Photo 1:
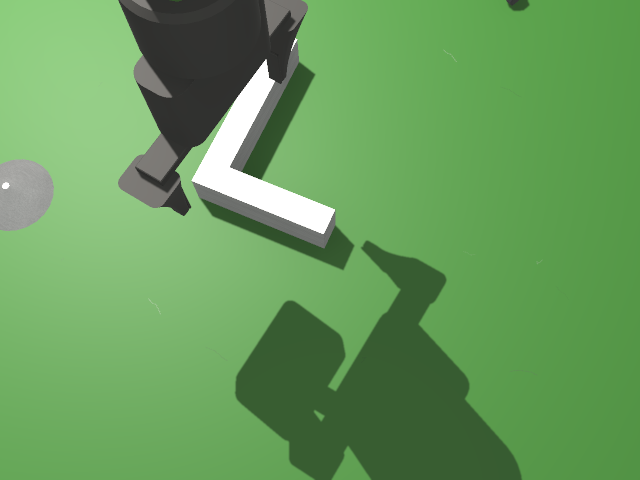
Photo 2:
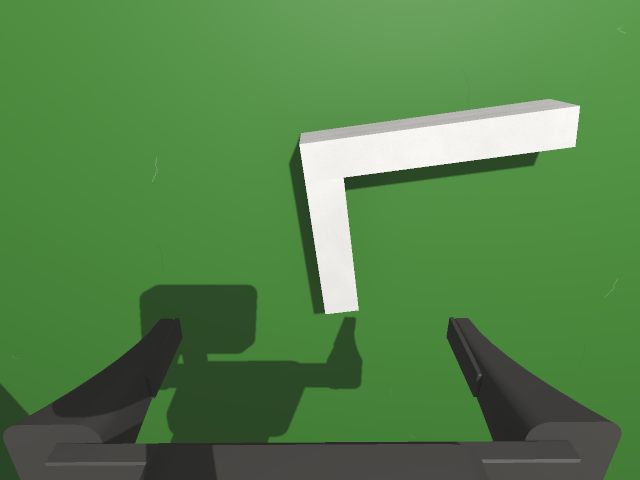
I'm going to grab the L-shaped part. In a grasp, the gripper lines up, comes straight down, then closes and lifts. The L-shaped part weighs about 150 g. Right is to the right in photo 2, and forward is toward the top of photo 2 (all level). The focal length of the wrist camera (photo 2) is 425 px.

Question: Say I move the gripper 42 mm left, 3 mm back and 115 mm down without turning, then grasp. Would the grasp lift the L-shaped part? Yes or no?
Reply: No

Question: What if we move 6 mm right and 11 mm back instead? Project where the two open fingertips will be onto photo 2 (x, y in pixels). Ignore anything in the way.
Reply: (199, 351) and (458, 350)

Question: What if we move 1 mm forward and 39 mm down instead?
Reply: (205, 275) and (424, 274)

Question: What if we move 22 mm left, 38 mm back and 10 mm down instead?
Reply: (149, 386) and (380, 385)
